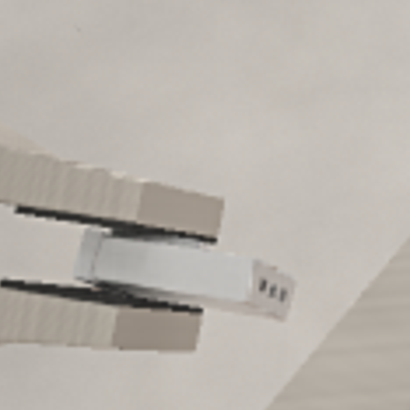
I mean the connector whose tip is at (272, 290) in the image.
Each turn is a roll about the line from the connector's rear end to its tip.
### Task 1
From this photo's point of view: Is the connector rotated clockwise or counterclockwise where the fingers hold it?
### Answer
Clockwise
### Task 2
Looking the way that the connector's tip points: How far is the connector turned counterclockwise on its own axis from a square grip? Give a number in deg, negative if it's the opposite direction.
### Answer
9
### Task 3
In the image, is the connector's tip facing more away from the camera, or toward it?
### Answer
Toward
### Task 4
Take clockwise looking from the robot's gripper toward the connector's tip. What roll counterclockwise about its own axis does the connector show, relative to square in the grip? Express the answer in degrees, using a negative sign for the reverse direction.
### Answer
9
